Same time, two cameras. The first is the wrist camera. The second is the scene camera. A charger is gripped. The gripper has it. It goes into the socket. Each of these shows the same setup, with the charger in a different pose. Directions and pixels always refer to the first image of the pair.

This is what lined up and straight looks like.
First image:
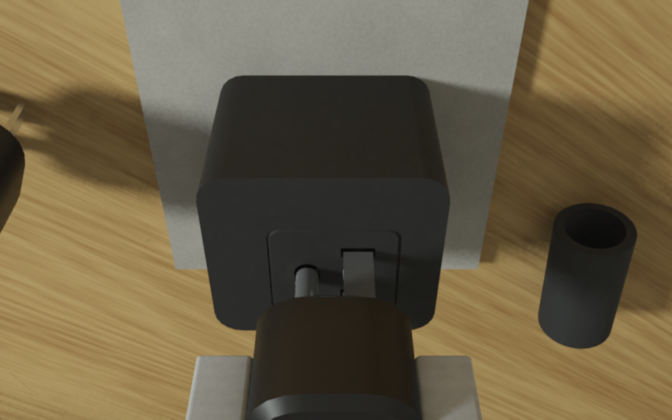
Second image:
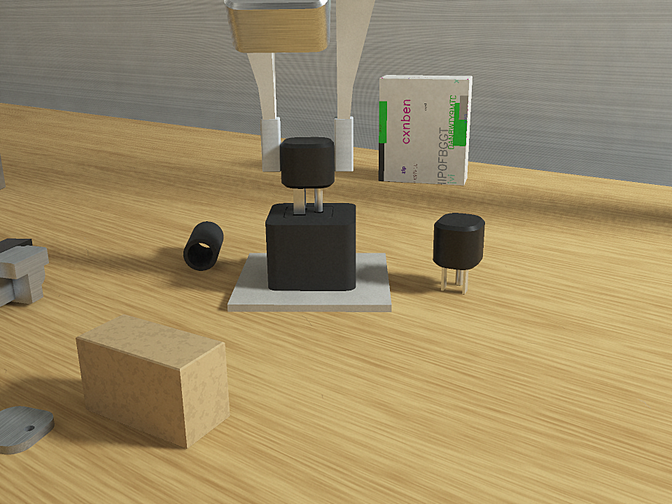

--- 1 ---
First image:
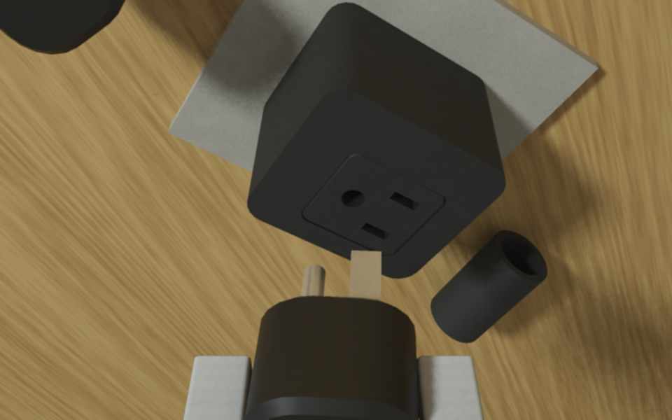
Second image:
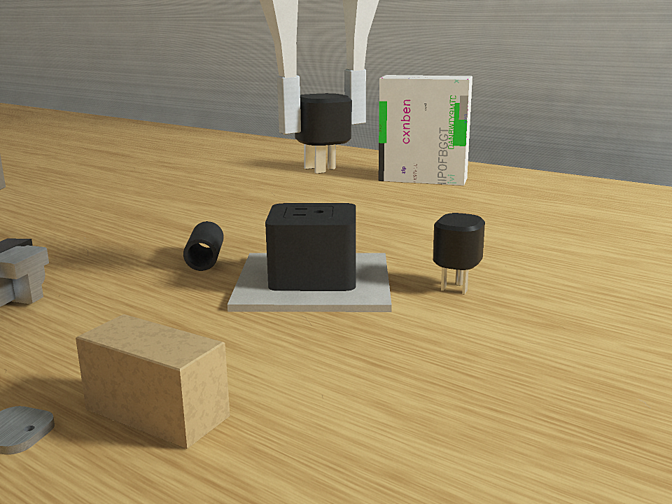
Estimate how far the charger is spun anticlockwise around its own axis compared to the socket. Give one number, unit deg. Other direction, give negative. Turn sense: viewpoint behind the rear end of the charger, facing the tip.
32
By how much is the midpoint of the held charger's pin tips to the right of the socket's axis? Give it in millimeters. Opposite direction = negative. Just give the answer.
-7
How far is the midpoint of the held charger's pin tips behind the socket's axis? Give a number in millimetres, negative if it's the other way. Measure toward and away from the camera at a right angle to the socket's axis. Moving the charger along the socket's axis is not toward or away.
-5
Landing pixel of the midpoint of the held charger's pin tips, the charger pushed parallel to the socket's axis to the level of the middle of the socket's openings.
(344, 194)

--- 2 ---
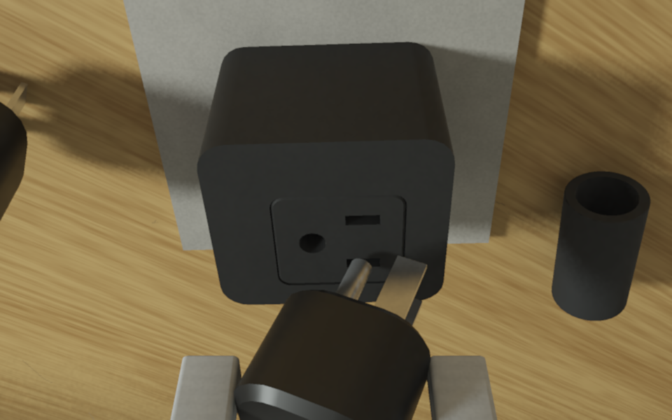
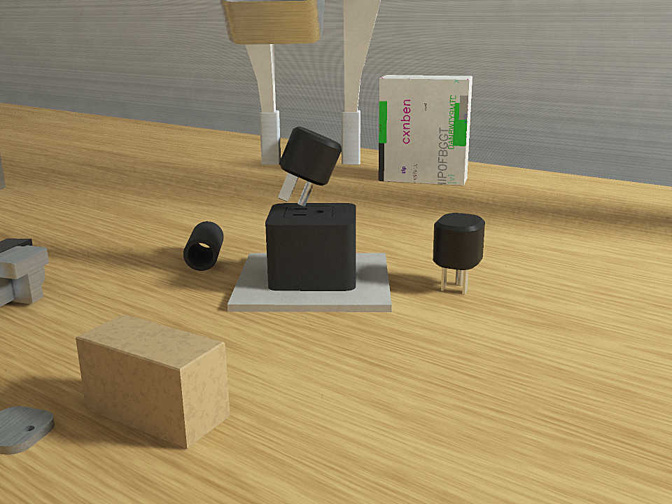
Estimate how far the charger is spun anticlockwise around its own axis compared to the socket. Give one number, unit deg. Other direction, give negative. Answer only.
-2
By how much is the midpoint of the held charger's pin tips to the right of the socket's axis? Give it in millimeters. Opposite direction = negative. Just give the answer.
10
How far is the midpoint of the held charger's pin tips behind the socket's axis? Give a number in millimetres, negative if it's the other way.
5
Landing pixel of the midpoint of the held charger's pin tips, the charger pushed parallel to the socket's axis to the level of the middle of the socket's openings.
(386, 256)

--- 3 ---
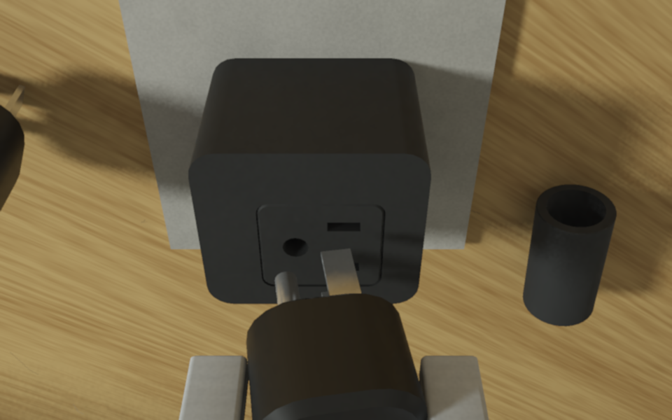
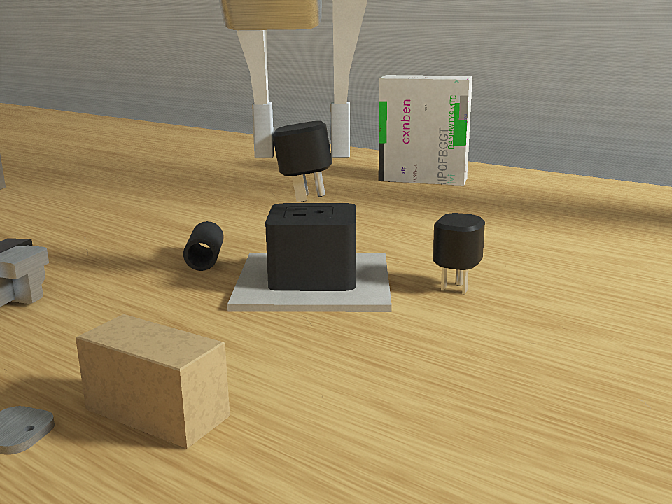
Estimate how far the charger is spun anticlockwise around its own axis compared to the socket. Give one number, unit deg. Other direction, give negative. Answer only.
0
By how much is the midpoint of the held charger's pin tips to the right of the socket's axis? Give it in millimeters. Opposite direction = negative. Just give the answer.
-2
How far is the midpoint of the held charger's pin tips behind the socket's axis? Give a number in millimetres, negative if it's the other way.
0
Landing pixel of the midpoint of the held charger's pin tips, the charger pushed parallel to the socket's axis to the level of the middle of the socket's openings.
(313, 246)
